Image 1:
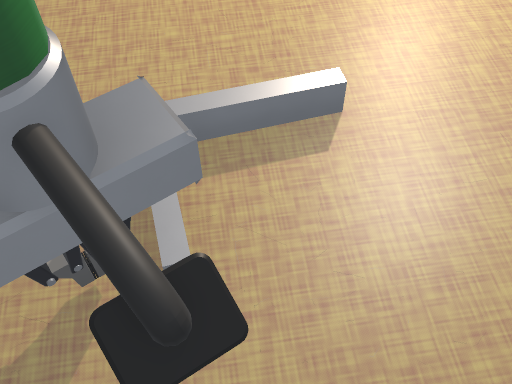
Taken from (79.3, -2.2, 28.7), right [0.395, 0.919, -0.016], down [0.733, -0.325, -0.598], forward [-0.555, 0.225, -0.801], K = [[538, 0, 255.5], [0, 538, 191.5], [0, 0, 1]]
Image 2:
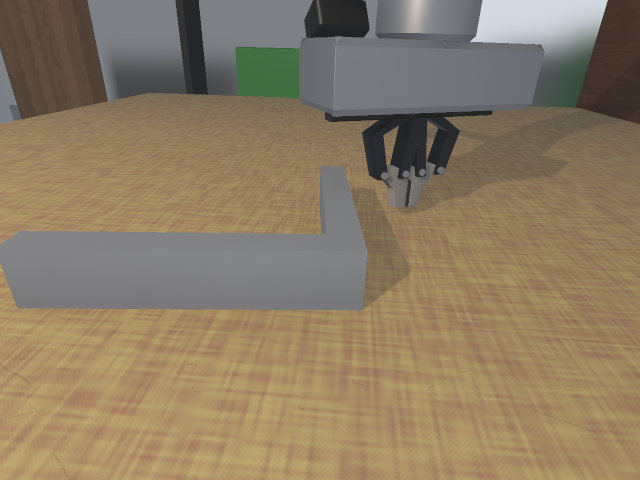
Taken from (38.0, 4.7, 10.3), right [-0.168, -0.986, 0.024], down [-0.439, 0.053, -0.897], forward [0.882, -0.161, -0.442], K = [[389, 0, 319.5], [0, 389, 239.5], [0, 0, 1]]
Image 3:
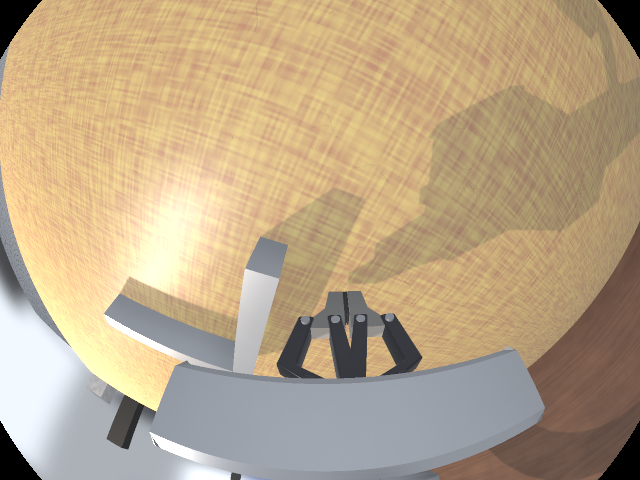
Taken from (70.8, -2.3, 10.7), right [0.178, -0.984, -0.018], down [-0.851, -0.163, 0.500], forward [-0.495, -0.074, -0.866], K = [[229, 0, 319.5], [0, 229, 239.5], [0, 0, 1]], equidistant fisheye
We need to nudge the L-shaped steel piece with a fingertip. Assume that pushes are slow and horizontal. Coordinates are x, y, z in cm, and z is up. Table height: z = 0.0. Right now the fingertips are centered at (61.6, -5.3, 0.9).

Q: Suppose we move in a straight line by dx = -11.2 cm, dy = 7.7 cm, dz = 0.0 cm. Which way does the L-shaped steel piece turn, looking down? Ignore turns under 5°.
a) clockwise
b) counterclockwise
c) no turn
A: a

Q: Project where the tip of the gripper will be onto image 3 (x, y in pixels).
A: (234, 364)

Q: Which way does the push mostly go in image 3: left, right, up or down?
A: left

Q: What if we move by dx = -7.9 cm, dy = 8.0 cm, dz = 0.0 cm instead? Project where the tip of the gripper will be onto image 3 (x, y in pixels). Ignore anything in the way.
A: (226, 345)

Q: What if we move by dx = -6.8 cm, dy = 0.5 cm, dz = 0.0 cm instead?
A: (316, 354)

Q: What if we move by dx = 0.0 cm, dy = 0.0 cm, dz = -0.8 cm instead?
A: (343, 288)
